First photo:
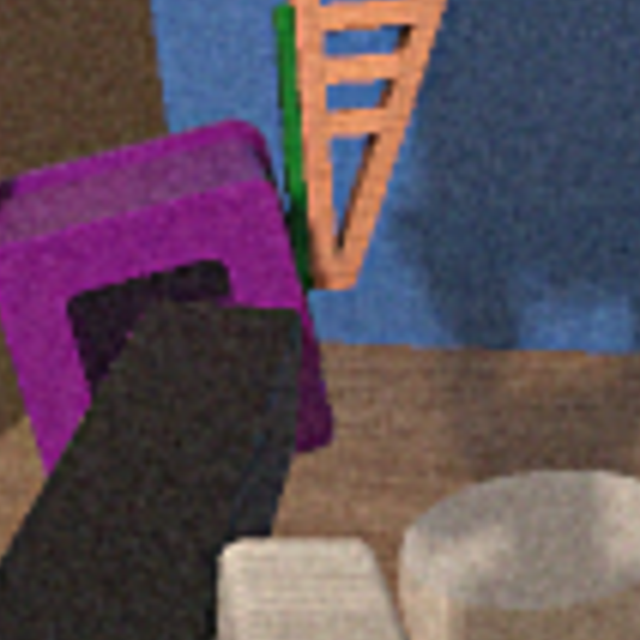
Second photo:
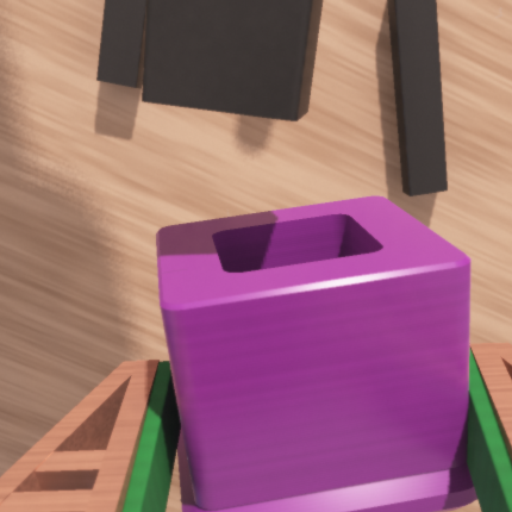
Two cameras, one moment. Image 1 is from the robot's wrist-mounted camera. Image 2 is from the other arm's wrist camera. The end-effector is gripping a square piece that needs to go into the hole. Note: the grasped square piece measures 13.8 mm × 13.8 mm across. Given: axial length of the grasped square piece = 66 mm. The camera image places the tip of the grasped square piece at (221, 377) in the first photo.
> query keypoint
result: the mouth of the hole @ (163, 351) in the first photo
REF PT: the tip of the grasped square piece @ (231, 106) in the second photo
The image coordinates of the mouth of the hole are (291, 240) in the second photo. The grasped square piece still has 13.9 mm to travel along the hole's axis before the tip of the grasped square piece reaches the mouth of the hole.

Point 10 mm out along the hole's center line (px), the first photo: (168, 383)
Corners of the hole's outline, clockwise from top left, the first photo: (61, 296), (223, 253), (263, 404), (104, 446)
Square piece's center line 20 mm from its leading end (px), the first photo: (184, 467)
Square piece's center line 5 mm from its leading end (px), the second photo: (236, 49)
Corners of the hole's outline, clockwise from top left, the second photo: (210, 232), (346, 212), (388, 250), (224, 275)
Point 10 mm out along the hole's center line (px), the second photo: (282, 141)
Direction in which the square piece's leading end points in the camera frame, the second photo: [-0.11, 0.91, 0.39]
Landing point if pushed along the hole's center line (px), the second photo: (247, 248)
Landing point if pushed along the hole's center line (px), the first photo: (210, 333)
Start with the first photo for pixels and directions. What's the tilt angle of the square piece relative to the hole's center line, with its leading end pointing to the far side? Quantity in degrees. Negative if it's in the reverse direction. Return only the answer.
-1
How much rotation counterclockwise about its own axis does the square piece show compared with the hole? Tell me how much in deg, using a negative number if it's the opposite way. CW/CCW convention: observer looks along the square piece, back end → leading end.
-16
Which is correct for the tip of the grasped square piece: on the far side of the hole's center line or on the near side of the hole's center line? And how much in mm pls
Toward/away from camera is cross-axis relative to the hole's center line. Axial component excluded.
0.8 mm to the near side
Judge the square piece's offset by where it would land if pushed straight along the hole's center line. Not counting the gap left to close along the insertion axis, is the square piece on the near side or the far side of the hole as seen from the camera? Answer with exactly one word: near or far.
near
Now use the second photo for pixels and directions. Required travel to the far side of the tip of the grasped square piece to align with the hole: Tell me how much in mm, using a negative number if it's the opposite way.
1.2
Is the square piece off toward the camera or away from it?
toward
